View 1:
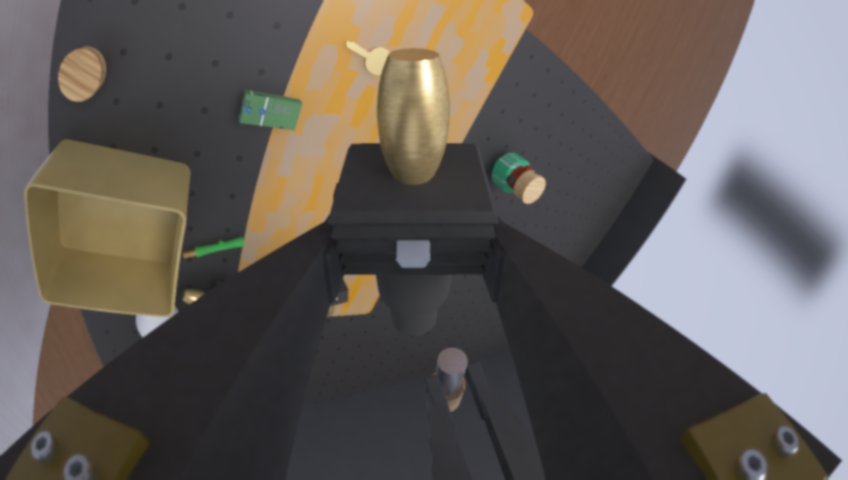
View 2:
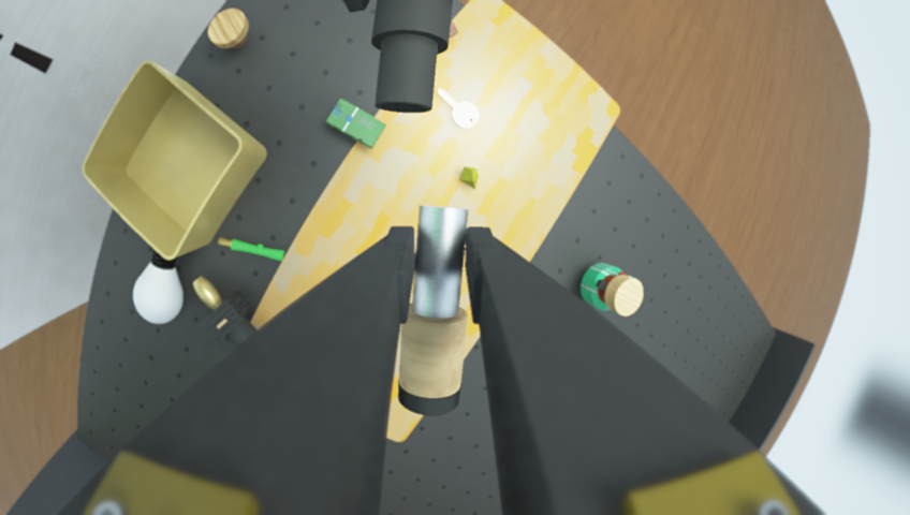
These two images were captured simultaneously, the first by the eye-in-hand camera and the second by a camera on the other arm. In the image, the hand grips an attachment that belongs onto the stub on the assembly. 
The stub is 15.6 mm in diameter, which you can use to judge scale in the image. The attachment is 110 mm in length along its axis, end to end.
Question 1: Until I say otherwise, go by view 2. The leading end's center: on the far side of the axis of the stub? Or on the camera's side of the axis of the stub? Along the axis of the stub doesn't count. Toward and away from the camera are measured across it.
far side
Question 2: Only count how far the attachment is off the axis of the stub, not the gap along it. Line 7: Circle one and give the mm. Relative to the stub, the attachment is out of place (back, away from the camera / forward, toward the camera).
Back, away from the camera, 13.2 mm
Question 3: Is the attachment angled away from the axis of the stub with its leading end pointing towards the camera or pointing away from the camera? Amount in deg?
2.7° away
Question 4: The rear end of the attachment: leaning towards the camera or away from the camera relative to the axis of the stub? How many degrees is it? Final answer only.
2.7° towards
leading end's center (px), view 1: (413, 315)
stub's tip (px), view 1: (452, 360)
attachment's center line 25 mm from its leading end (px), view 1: (413, 283)
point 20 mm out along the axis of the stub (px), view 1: (456, 342)
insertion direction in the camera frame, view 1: [-0.02, 0.72, 0.70]
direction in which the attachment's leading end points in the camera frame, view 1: [-0.02, 0.68, 0.73]
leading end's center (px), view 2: (403, 108)
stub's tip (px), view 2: (443, 207)
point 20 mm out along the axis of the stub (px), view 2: (449, 144)
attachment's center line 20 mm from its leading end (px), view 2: (408, 55)
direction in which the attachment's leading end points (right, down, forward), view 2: [-0.08, 0.97, 0.21]
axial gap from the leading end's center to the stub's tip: 33.5 mm
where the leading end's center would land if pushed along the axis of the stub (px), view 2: (394, 202)
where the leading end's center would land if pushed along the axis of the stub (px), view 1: (414, 349)
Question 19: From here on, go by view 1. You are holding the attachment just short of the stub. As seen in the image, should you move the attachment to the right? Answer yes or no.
Yes
